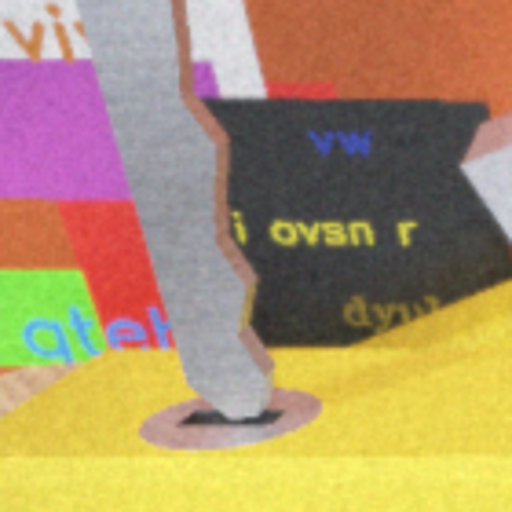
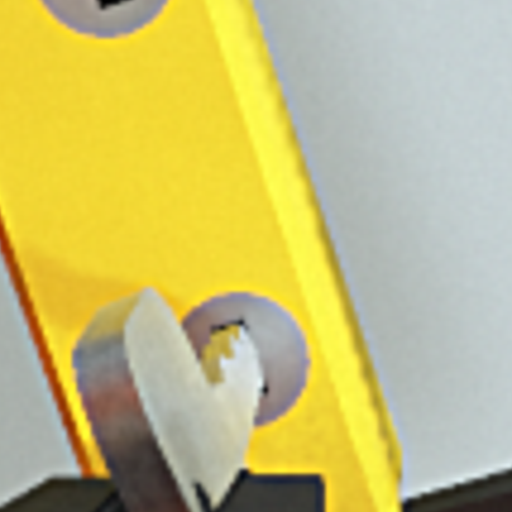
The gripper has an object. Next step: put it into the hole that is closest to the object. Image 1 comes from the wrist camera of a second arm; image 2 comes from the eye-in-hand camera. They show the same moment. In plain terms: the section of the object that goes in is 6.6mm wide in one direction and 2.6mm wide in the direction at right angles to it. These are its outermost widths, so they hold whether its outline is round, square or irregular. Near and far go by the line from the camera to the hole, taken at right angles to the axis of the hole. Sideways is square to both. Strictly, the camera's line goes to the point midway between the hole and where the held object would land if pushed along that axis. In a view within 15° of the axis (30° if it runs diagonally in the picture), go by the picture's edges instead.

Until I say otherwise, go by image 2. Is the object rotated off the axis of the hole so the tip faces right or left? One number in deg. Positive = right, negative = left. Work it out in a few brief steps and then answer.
Tip at (237, 345)
50 mm back along its center line: (188, 501)
If it were straight, that would be at (171, 450)
The difference has a component of 14.7 px right
At about 15.2 px/mm, that's 14.7 / 15.2 = 1.0 mm
Its tail end leans asin(1.0 / 50) = 1° that way, so its tip points left
So: -1
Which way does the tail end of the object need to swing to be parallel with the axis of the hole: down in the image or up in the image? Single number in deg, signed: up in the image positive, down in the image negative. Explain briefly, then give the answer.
Tip at (237, 345)
50 mm back along its center line: (188, 501)
If it were straight, that would be at (171, 450)
The difference has a component of 51.7 px down in the image
At about 14.68 px/mm, that's 51.7 / 14.68 = 3.5 mm
Its tail end leans asin(3.5 / 50) = 4° that way, so its tip points up in the image
So: 4
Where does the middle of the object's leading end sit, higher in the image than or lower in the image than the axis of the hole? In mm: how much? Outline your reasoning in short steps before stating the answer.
Tip at (237, 345), hole at (239, 361)
Gap along the axis ≈ 0.7 mm
Pushed straight in, it lands at (237, 344)
Its miss has a component of 17.1 px up in the image
Scale that way ≈ 10.93 px/mm
Offset = 17.1 / 10.93 = 1.6 mm
So: Higher, 1.6 mm
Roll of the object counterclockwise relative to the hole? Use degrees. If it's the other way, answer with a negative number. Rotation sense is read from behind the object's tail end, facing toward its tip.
5
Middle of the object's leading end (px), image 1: (249, 411)
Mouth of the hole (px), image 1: (232, 418)
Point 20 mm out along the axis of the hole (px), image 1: (179, 155)
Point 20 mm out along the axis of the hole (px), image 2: (218, 397)
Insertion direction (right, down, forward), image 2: [-0.09, -0.16, 0.98]
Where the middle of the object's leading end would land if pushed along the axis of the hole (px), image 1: (251, 419)
